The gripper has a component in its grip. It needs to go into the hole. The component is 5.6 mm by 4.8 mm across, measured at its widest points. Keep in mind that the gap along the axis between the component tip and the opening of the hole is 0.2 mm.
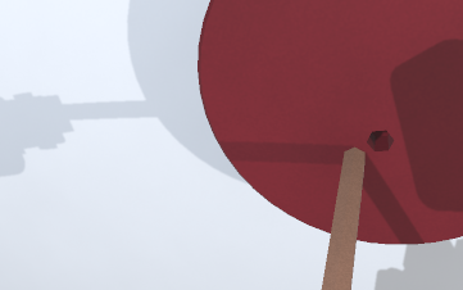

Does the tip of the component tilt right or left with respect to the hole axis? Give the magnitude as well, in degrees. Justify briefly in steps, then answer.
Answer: Tip at [354, 156]
30 mm back along its center line: [342, 244]
If it were straight, that would be at [347, 246]
The difference has a component of 4.5 px left
At about 5.27 px/mm, that's 4.5 / 5.27 = 0.9 mm
Its tail end leans asin(0.9 / 30) = 2° that way, so its tip points right
Final answer: Right, 2°

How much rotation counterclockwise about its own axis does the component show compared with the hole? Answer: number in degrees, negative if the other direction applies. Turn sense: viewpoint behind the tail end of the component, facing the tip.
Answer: 22

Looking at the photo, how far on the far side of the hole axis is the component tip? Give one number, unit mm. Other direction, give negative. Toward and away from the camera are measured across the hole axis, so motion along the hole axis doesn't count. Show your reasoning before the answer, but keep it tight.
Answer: Tip at [354, 156], hole at [380, 141]
Gap along the axis ≈ 0.2 mm
Pushed straight in, it lands at [354, 155]
Its miss has a component of 15.8 px away from the camera
Scale that way ≈ 3.54 px/mm
Offset = 15.8 / 3.54 = 4.5 mm
Final answer: 4.5

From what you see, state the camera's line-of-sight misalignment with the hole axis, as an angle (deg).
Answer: 33°

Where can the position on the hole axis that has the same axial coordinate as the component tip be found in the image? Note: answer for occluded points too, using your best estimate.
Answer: [380, 141]
